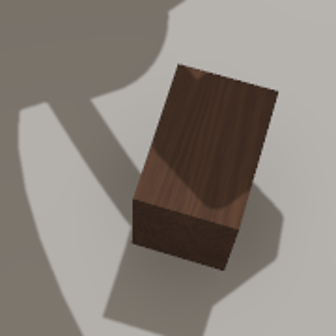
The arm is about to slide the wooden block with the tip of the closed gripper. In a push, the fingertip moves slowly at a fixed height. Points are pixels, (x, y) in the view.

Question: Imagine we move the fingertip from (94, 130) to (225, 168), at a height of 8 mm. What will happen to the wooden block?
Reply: It slides, and turns clockwise by about 45° (seen from above).
